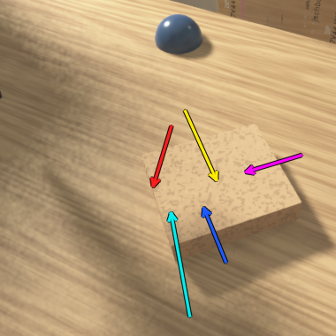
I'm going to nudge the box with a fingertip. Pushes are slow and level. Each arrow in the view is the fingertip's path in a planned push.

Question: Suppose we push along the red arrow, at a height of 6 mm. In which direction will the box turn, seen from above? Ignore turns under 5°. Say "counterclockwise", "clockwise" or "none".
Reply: counterclockwise
